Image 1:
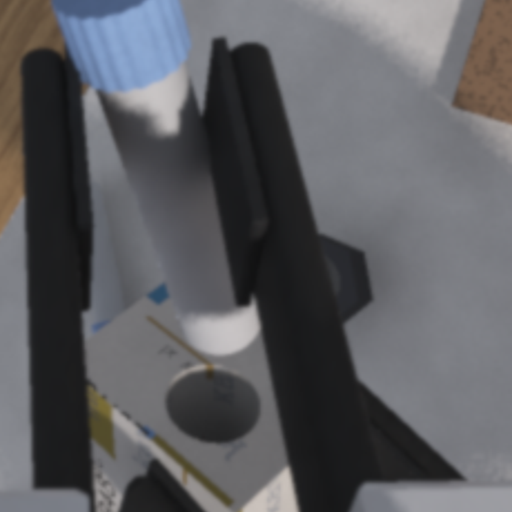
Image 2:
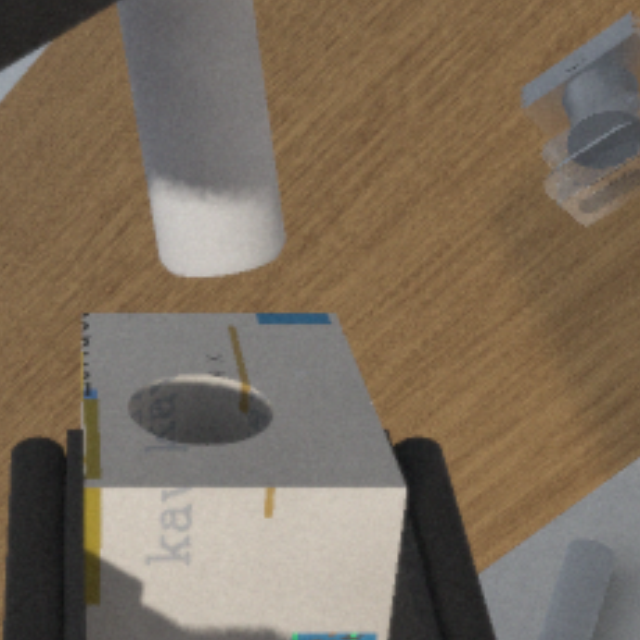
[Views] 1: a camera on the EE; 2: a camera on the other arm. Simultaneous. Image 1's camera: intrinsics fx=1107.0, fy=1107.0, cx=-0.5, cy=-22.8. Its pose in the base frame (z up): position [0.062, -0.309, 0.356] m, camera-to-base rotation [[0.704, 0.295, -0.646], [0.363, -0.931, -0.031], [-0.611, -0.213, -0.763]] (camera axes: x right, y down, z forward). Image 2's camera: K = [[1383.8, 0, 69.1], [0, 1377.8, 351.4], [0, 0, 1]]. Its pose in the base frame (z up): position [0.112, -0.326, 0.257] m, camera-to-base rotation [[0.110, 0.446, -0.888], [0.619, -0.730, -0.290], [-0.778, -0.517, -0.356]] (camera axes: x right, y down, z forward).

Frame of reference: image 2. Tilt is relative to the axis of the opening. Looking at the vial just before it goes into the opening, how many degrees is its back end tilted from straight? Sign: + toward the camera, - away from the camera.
-7°

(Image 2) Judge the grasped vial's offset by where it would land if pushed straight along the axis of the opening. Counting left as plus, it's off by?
-1.5 mm

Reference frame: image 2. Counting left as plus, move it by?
1.5 mm

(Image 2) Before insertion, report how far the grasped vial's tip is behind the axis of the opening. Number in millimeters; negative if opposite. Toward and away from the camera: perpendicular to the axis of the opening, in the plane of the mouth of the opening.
-0.5

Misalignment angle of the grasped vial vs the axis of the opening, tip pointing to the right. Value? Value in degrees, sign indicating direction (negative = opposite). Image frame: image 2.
11

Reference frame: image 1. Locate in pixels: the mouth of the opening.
(212, 402)

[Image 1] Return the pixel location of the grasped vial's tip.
(222, 324)

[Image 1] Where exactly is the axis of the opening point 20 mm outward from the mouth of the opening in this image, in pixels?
(212, 308)

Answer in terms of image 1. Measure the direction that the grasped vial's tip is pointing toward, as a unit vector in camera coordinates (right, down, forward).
[0.32, 0.82, 0.48]

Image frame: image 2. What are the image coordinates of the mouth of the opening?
(200, 408)

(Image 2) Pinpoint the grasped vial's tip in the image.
(223, 258)

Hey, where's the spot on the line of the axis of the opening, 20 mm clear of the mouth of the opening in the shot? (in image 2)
(210, 216)

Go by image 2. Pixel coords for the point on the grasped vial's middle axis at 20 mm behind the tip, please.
(190, 41)

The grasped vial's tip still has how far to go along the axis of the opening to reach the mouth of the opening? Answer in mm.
16.1 mm

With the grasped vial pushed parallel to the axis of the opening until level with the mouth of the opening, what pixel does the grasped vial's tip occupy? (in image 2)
(215, 412)

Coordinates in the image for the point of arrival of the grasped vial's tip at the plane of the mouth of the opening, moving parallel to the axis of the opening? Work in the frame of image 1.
(222, 400)

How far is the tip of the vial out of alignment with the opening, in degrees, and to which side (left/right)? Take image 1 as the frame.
13 degrees, right

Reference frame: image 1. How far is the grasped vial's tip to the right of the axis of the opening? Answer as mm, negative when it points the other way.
1.4

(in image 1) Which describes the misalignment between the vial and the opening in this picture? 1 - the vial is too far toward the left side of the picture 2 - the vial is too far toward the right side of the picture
2
